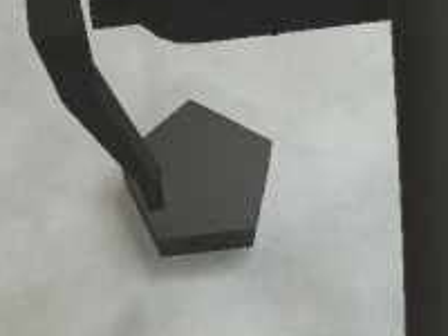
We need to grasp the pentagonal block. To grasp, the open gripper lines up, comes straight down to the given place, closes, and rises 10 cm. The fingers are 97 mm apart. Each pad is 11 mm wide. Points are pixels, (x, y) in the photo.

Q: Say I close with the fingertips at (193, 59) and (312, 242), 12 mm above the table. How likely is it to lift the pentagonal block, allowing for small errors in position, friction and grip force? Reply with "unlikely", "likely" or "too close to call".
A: unlikely
